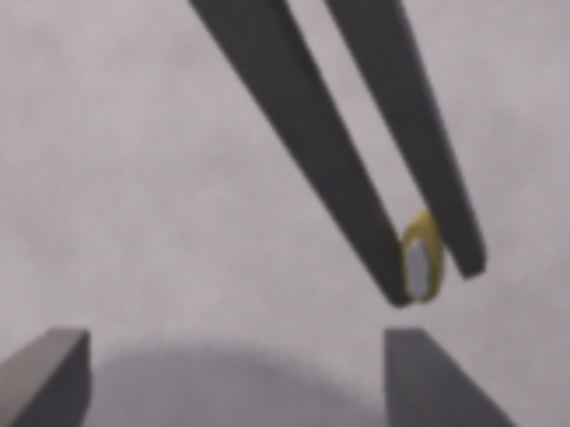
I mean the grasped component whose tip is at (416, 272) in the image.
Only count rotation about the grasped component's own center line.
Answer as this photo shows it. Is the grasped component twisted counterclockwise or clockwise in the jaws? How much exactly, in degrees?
22° clockwise
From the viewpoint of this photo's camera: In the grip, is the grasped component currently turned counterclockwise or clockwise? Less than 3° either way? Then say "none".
clockwise
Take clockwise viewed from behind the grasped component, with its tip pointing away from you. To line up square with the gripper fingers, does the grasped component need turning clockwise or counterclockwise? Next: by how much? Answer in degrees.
22° clockwise
